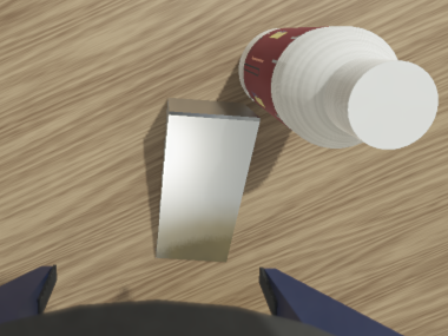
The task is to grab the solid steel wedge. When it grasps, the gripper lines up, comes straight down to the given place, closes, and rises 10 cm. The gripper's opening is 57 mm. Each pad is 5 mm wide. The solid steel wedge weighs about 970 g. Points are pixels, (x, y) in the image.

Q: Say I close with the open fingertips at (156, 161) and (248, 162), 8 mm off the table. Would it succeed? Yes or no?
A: Yes
